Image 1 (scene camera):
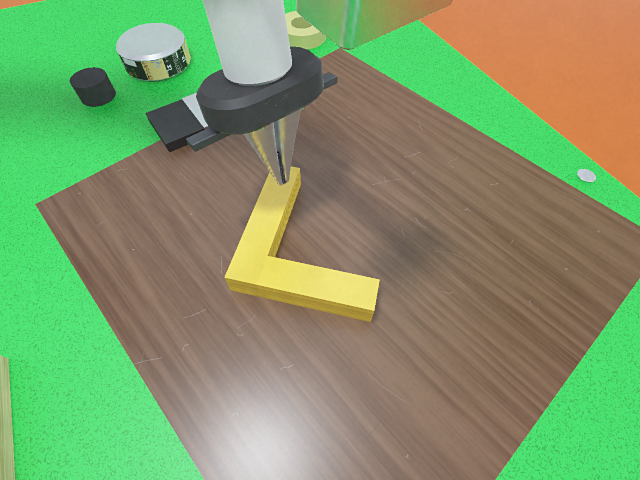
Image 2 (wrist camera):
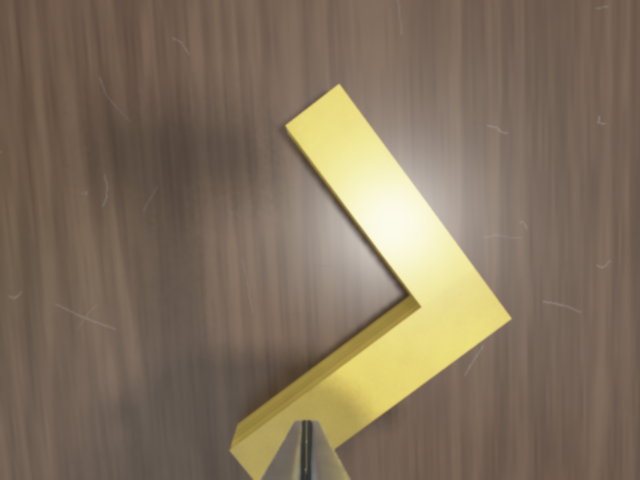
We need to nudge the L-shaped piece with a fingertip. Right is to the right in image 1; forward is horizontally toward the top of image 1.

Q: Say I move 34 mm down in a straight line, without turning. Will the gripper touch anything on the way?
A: Yes
